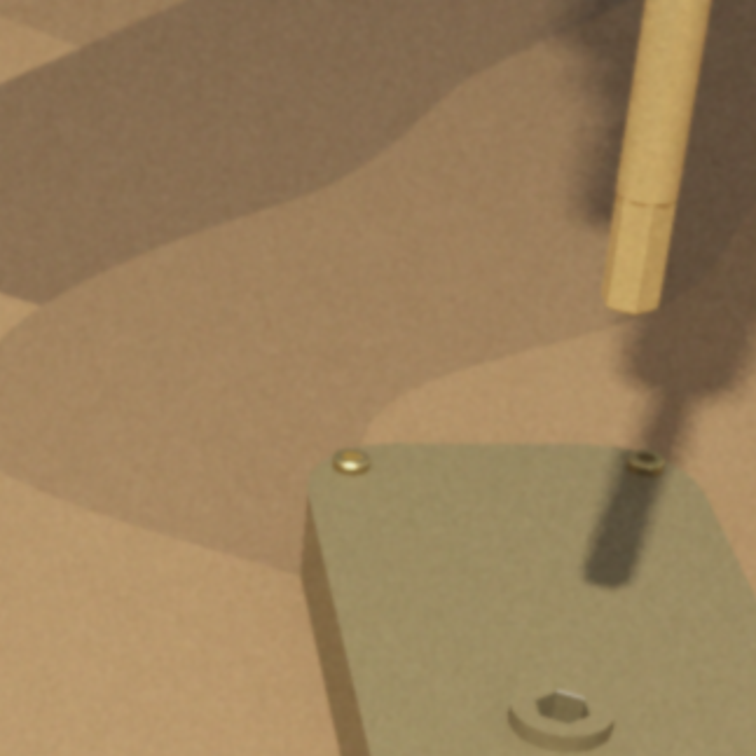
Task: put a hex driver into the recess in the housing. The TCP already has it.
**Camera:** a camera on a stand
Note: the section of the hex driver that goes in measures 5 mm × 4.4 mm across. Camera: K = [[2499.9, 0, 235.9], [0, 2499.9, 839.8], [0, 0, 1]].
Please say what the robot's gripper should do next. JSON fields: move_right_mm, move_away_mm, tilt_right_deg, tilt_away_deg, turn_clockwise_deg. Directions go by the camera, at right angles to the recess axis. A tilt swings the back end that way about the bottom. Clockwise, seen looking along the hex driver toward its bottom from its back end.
{"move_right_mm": 0.0, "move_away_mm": 0.0, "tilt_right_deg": 0, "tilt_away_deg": 0, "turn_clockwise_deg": 0}
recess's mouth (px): [562, 706]
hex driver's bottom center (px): [628, 303]
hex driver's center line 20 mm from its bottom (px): [666, 72]
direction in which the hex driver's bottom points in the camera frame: [-0.06, 0.80, 0.60]
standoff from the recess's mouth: 4.13 cm
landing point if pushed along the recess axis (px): [562, 706]
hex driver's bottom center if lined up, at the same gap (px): [628, 303]
